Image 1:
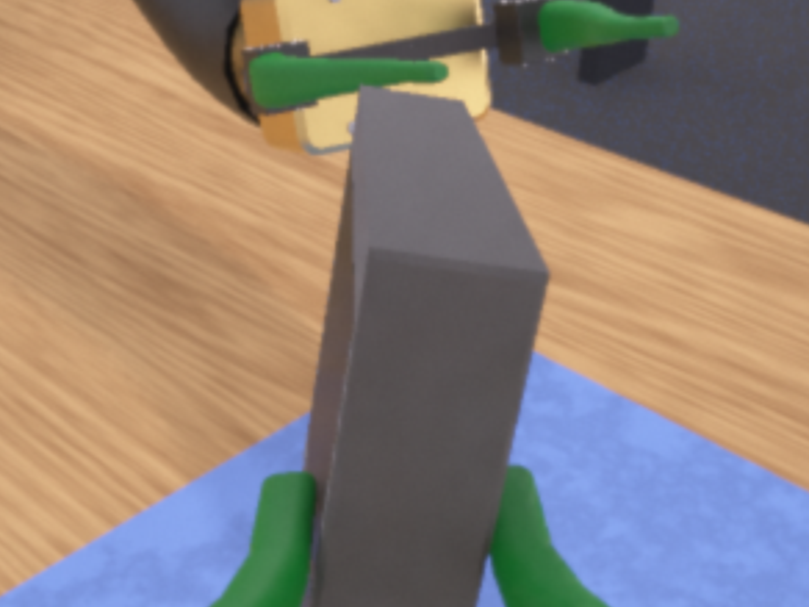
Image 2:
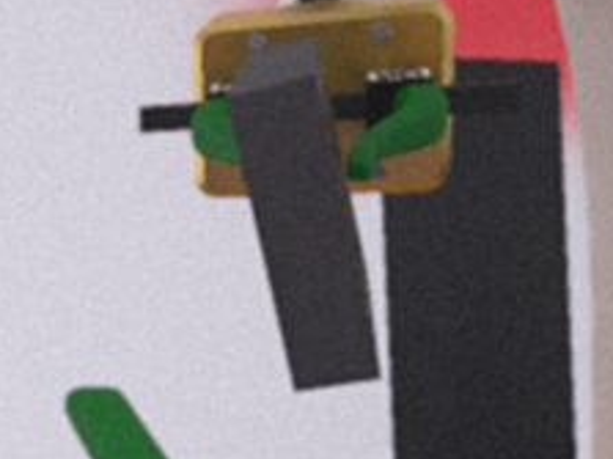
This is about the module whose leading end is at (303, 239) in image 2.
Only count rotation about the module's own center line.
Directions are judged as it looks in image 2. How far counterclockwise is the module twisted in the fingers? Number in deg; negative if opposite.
+11
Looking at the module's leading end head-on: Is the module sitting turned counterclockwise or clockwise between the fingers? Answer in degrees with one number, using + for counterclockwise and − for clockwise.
+11
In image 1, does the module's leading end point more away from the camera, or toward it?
away
